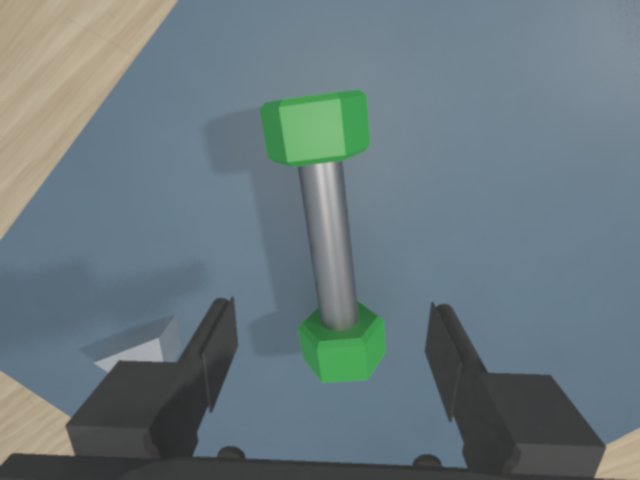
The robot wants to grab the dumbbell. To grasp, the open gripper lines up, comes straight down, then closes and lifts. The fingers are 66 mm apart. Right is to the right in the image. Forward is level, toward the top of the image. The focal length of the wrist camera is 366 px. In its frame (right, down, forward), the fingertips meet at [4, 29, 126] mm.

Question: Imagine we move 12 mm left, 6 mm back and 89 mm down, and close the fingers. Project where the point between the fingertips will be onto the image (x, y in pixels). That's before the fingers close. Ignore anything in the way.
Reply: [312, 243]

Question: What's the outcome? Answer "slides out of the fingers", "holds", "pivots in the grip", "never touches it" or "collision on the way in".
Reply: holds

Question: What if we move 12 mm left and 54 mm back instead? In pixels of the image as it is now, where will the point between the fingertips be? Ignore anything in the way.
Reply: [300, 437]

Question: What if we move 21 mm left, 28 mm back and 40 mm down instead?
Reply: [288, 325]

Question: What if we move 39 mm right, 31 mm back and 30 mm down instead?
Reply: [419, 346]

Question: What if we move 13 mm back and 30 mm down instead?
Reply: [331, 310]

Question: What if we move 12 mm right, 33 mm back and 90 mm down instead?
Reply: [352, 284]

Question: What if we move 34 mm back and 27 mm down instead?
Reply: [331, 354]
